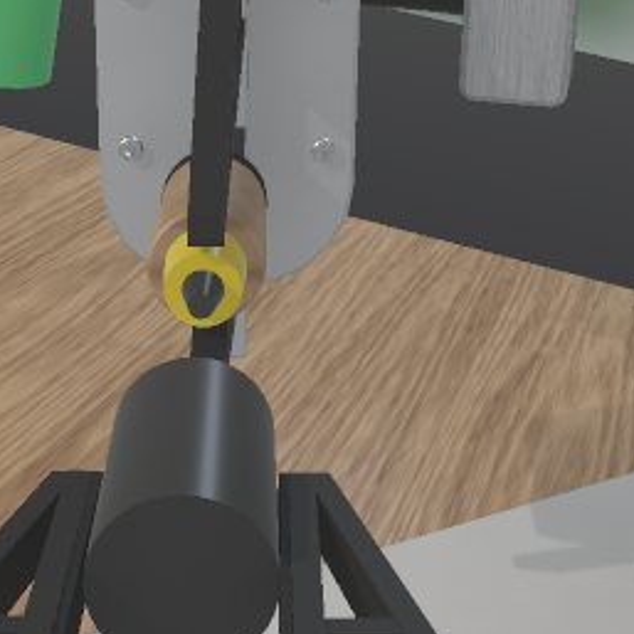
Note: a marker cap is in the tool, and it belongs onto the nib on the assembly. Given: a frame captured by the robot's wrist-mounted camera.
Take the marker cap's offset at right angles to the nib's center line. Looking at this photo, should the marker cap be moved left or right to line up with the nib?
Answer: It should be moved left.
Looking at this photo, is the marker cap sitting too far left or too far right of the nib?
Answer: It's sitting too far right.
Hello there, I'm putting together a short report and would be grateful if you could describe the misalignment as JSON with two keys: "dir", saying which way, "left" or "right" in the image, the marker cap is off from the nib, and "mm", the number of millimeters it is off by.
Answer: {"dir": "right", "mm": 0.9}
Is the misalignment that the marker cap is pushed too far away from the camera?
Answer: No
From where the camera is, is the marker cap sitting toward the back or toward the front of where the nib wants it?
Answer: front
